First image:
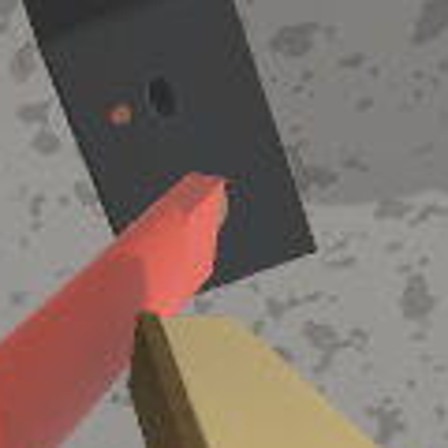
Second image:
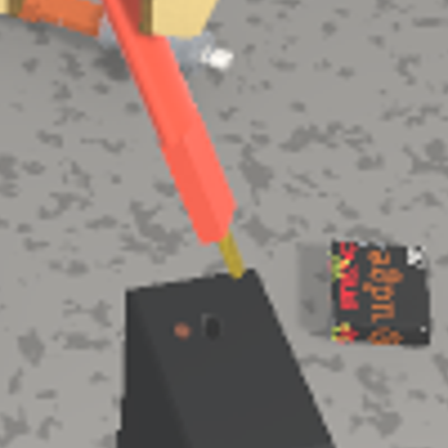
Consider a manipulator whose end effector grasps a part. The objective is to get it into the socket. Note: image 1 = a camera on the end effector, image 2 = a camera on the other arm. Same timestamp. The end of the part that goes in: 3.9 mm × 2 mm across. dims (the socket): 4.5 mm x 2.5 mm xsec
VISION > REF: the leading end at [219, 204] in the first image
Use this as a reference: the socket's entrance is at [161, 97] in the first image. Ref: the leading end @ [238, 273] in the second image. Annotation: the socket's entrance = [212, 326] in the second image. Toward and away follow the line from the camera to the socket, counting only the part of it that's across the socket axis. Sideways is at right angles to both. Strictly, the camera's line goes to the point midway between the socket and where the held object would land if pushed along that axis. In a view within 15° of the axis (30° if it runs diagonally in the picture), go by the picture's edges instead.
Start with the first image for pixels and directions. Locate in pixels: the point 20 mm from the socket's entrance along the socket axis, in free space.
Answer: [204, 190]
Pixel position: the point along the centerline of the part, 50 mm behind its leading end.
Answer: [51, 376]
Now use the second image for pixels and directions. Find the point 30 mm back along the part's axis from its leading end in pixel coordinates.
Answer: [152, 63]
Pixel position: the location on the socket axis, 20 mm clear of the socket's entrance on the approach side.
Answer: [223, 218]
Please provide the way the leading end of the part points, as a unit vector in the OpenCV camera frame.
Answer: [0.36, 0.80, 0.49]
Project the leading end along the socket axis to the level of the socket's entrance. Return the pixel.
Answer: [230, 352]
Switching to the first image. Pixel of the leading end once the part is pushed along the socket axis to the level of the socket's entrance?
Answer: [186, 135]
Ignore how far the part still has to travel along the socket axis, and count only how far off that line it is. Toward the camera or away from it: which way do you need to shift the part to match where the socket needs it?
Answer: Toward
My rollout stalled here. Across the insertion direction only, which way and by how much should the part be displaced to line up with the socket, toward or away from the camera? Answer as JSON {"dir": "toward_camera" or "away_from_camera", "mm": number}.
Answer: {"dir": "toward_camera", "mm": 5.0}
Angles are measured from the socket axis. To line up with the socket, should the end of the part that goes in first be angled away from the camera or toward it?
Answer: toward
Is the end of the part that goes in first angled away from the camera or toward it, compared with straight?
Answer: away
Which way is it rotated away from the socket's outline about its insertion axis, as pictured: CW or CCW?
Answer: CW
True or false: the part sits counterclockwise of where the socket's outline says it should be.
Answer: False.
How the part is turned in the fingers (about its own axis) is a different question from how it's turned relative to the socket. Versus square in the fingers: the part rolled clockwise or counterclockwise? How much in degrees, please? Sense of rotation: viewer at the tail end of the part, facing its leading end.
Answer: clockwise, 3 degrees
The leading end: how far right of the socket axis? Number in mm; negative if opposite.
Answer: +0.6
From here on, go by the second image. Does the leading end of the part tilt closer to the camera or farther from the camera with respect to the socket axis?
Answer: closer
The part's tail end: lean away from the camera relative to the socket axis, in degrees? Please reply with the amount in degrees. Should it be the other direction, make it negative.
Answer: +15
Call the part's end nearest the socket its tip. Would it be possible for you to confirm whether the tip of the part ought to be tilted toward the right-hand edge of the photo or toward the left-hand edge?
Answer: It ought to be tilted toward the left-hand edge.
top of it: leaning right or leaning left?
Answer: left
